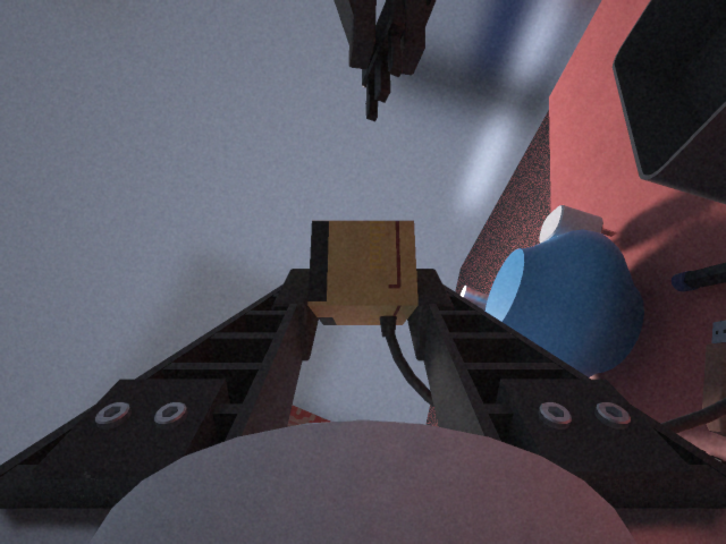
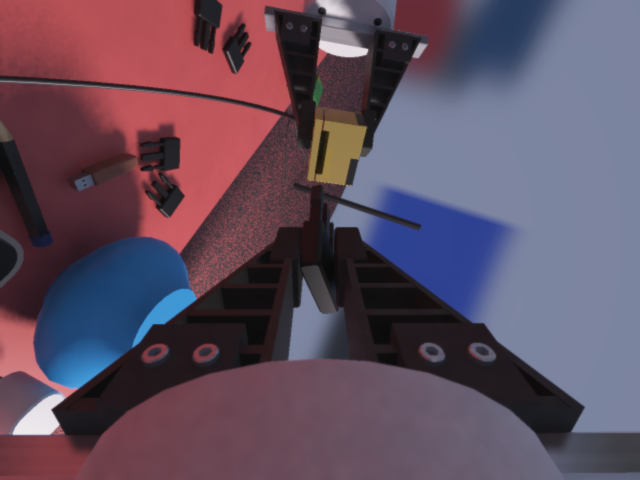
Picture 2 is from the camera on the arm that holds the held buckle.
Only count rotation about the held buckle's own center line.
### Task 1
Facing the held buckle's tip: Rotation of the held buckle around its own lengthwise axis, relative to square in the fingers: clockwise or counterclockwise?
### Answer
Clockwise
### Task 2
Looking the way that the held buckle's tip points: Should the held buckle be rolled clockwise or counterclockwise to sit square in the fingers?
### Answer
Clockwise
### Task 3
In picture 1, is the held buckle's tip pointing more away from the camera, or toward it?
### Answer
Toward
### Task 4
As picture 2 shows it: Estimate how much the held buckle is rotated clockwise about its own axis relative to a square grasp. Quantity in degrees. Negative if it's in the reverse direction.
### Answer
-14
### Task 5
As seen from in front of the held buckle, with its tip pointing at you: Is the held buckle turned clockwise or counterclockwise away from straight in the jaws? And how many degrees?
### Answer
Clockwise, 14°
